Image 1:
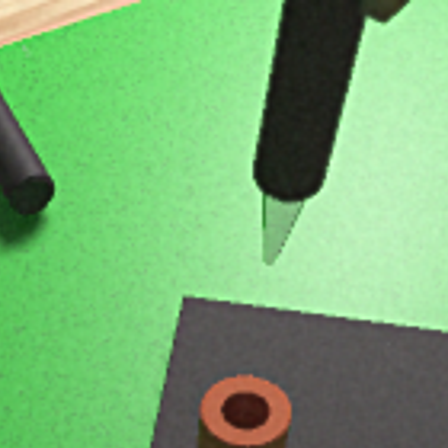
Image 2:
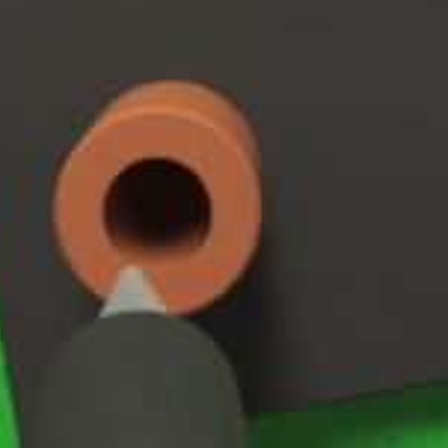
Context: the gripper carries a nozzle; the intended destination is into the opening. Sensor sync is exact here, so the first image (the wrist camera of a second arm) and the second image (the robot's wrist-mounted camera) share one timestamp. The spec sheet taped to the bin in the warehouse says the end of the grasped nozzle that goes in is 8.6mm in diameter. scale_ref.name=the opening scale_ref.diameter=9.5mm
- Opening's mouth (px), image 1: (245, 410)
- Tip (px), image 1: (269, 261)
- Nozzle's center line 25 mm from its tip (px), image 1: (291, 162)
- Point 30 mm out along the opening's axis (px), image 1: (261, 298)
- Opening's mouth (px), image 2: (157, 213)
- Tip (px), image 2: (132, 279)
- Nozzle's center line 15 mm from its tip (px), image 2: (136, 359)
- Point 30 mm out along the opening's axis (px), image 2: (135, 275)
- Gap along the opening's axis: 38 mm
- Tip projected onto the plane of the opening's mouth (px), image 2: (160, 200)
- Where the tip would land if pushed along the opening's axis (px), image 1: (248, 406)
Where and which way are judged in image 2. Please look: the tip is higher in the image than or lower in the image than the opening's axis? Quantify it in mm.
1 mm higher
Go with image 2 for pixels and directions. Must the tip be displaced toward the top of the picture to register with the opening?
No
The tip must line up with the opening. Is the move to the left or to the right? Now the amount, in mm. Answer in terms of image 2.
0 mm
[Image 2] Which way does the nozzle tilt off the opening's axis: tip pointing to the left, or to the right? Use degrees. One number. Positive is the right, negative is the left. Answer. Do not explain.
-5
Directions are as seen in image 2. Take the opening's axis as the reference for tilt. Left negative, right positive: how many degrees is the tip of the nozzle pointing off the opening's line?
-5°
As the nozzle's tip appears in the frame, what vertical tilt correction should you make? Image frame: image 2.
Tip tilted down
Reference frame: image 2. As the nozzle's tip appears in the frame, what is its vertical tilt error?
Tip tilted up
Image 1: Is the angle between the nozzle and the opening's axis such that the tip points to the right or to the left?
Left
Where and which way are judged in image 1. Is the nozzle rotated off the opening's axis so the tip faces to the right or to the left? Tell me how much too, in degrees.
3° left
